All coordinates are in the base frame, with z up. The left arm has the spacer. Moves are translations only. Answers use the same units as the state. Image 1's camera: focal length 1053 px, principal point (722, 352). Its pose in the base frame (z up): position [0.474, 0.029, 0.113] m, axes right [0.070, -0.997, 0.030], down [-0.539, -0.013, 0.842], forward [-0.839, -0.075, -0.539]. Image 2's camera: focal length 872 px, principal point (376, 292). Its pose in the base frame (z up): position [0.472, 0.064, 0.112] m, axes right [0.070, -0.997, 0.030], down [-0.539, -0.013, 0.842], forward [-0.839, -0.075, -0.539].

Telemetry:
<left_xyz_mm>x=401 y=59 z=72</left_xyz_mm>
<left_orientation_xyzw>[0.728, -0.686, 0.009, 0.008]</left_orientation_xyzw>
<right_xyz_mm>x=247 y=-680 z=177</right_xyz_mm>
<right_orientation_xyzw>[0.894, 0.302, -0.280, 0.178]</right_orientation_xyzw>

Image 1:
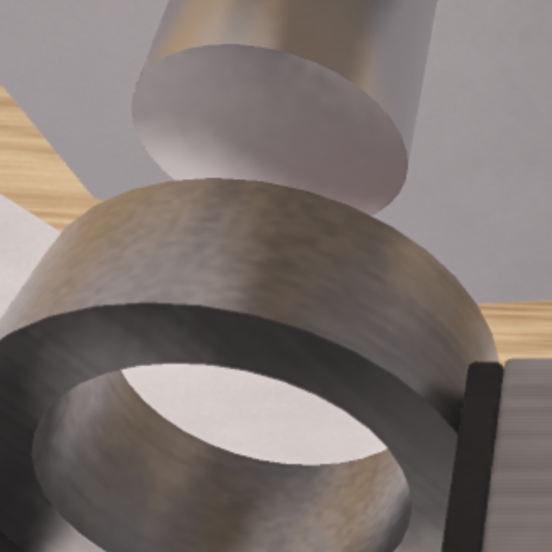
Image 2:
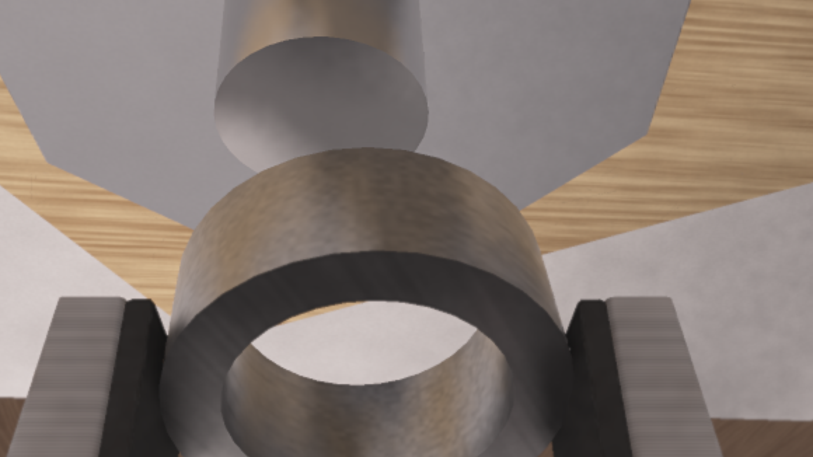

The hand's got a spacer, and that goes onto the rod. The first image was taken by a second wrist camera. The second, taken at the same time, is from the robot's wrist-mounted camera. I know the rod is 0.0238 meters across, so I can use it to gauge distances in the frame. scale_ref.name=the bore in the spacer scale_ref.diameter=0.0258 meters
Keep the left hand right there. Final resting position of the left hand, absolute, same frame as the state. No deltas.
x=401 y=59 z=72

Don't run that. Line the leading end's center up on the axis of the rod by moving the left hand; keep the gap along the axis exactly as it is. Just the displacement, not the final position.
x=2 y=4 z=0

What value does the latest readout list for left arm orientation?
[0.728, -0.686, 0.009, 0.008]
